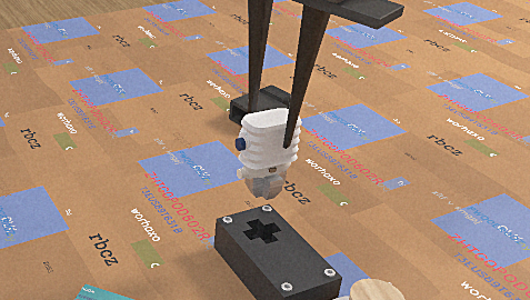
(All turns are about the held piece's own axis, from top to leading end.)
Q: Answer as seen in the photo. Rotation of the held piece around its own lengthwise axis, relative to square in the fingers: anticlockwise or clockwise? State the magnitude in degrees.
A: 22° clockwise
